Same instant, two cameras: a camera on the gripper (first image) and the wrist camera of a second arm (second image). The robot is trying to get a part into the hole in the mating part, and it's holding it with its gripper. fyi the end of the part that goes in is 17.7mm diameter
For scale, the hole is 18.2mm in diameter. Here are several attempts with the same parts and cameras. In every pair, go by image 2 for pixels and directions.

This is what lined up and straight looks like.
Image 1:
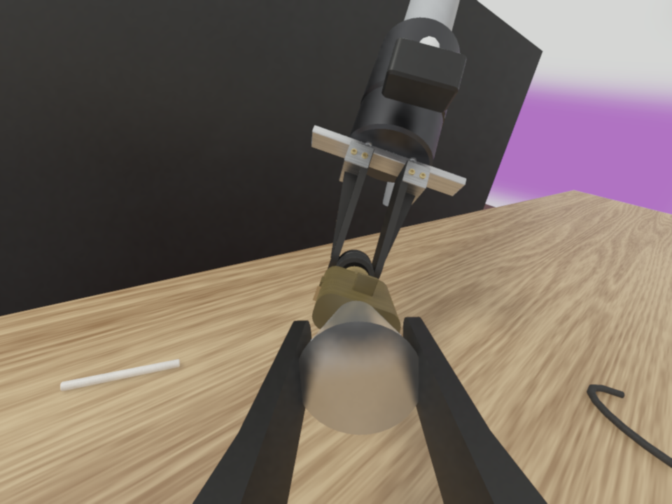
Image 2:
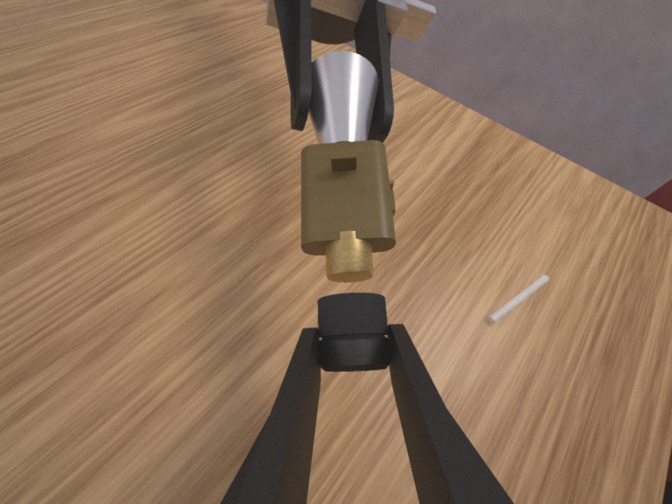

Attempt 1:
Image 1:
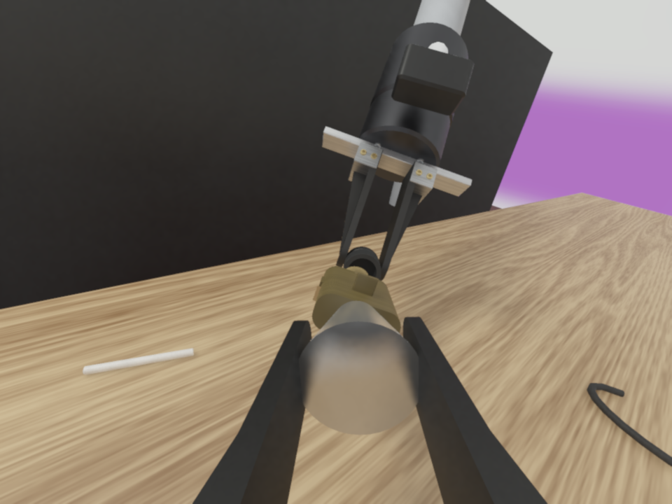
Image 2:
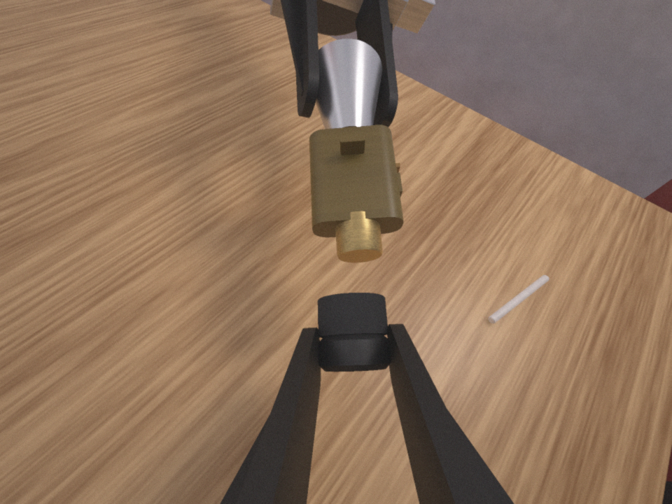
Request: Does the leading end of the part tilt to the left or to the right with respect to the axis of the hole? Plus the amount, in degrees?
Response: right, 1°

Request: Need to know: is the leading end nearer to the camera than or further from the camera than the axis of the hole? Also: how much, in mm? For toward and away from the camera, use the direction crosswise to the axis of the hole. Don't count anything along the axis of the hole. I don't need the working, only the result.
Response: further, 2.0 mm

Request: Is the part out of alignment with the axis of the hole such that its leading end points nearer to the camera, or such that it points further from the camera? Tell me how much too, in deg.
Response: 0°
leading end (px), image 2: x=360, y=256
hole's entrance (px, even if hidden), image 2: x=351, y=298
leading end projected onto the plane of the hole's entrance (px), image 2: x=362, y=299
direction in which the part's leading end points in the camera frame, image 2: [0.06, 0.95, -0.32]
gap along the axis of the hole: 16.6 mm

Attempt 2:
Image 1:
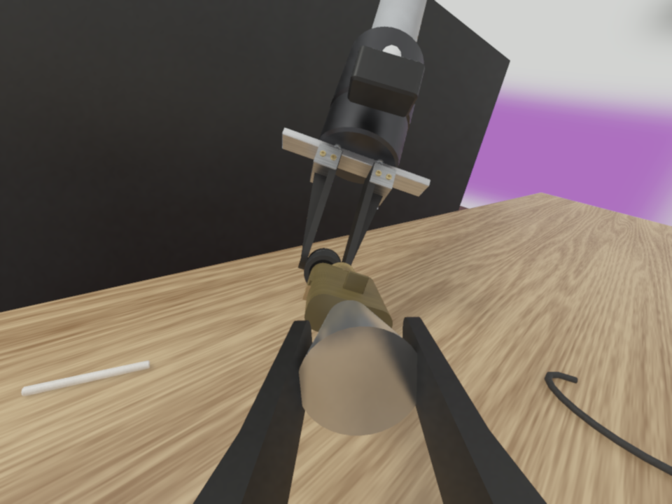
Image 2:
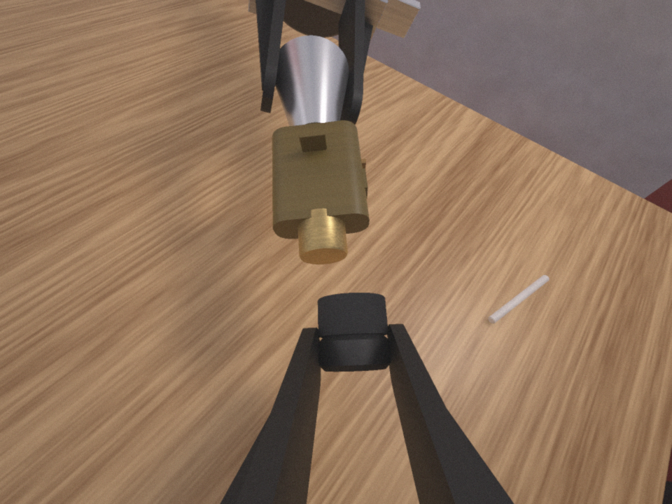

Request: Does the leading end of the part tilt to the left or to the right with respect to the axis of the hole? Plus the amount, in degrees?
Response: right, 3°

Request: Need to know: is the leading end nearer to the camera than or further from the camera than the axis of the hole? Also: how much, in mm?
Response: nearer, 5.3 mm

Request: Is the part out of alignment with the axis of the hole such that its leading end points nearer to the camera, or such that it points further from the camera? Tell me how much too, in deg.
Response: nearer, 2°
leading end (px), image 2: x=323, y=256
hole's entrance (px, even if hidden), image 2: x=351, y=298
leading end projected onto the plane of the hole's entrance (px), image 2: x=324, y=297
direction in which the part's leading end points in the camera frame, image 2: [0.08, 0.93, -0.36]
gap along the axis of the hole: 14.7 mm
